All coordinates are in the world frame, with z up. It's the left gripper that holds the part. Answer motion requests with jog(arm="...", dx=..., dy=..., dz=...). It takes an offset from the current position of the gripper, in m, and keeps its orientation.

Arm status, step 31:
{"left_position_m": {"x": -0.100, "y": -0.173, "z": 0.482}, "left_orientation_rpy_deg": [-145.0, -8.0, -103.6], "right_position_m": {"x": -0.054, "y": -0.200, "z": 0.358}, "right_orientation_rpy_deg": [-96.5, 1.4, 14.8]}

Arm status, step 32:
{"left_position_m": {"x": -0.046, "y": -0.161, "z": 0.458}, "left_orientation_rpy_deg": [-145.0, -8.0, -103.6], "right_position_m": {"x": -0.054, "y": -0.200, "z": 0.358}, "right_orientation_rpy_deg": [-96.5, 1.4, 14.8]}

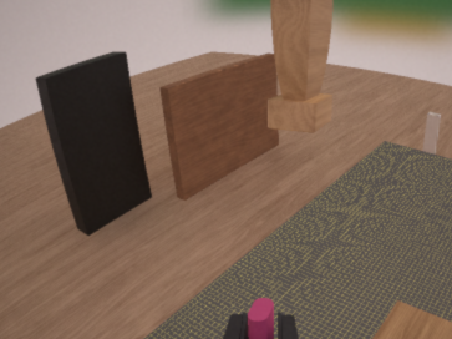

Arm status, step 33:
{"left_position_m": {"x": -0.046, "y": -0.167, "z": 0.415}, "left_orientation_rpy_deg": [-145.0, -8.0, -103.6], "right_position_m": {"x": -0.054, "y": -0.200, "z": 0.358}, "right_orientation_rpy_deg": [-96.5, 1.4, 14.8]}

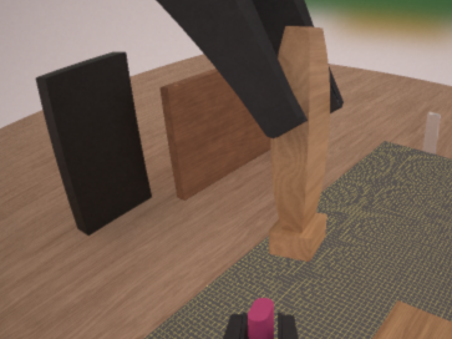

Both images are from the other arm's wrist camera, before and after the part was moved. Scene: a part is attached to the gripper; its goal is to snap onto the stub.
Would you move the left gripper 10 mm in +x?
jog(arm="left", dx=0.010, dy=0.000, dz=0.000)
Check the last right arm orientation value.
[-96.5, 1.4, 14.8]
